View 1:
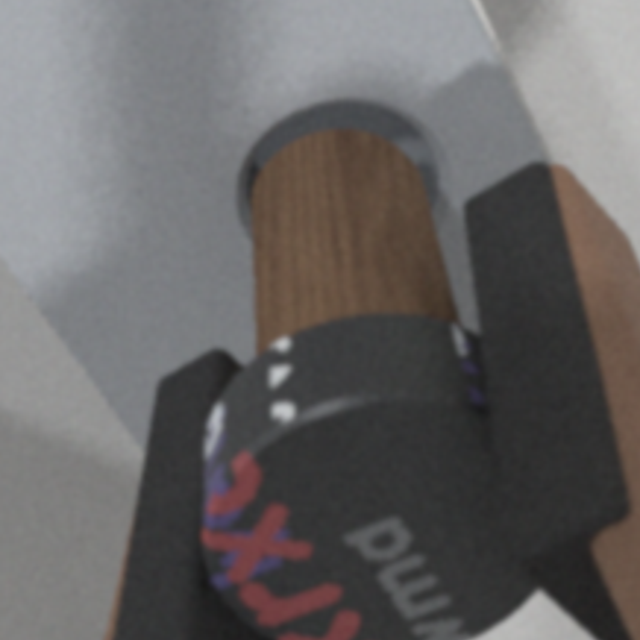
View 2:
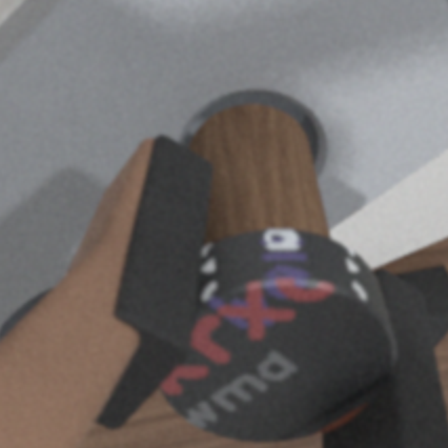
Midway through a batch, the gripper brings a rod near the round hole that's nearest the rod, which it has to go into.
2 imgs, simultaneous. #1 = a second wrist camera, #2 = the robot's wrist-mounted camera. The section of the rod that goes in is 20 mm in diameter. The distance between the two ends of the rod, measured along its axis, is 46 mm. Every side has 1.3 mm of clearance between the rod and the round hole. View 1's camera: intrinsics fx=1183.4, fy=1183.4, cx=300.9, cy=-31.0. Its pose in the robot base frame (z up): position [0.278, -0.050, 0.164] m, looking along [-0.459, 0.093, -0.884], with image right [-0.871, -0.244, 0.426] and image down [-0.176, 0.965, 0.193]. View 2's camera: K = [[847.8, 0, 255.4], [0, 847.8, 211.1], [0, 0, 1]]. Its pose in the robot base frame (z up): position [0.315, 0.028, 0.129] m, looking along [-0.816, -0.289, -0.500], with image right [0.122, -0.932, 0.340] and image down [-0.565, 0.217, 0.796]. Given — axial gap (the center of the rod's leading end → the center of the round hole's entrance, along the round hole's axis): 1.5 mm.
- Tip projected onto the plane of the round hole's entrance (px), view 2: [248, 151]
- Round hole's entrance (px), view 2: [252, 155]

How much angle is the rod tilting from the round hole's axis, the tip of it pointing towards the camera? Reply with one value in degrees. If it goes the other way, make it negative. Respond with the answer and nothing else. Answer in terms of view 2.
-1
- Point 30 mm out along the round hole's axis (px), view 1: [378, 379]
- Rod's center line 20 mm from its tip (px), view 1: [355, 322]
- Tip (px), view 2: [248, 157]
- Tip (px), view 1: [338, 204]
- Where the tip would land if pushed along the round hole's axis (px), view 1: [337, 197]
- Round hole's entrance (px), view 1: [344, 193]

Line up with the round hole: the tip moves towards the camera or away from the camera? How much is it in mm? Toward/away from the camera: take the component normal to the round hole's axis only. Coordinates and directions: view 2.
0.8 mm away
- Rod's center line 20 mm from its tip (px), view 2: [259, 235]
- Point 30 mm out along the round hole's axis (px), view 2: [270, 280]
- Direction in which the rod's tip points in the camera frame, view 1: [-0.06, -0.40, 0.92]
